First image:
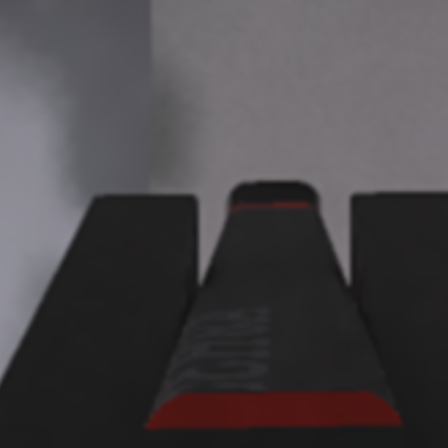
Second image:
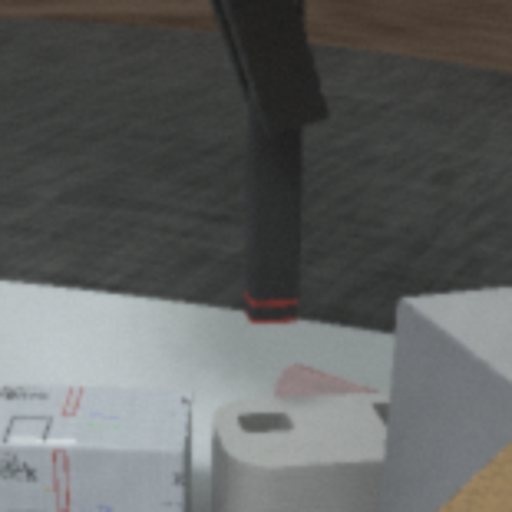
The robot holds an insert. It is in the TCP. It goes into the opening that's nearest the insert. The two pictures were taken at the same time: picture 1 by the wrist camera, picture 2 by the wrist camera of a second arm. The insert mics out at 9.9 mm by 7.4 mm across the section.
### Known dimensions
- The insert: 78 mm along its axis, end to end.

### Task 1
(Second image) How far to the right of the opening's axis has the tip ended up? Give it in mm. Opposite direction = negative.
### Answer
0.3
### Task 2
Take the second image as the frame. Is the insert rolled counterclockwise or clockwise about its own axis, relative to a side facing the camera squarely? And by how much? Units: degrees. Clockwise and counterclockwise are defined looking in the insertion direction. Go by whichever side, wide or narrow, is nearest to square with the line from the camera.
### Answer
Hard to tell from this view: somewhere between 5.0° clockwise and 28.0° counterclockwise. A closer look or another angle would help.
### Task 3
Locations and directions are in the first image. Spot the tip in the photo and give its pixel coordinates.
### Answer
x=274, y=270
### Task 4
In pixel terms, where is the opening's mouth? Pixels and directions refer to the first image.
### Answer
x=273, y=244
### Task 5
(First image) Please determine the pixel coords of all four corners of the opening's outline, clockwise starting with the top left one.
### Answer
x=225, y=181, x=321, y=180, x=322, y=308, x=224, y=310
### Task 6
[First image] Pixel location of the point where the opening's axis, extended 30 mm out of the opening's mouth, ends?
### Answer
x=273, y=283
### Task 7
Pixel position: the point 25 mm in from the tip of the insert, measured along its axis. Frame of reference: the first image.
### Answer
x=274, y=316
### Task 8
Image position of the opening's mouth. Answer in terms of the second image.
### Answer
x=265, y=422
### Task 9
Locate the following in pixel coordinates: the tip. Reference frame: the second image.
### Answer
x=270, y=316
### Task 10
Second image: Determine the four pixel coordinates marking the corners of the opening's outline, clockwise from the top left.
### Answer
x=235, y=414, x=286, y=411, x=296, y=430, x=243, y=433
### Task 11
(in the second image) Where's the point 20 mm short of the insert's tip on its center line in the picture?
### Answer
x=273, y=224
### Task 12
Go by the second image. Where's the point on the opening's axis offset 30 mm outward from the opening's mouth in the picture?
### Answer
x=269, y=292
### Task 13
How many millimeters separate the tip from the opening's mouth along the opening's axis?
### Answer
24.6 mm
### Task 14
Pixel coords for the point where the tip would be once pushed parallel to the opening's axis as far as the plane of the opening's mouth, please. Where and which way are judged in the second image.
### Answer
x=267, y=422
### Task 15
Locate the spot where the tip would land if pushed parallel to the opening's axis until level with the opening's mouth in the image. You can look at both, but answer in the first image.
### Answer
x=273, y=240
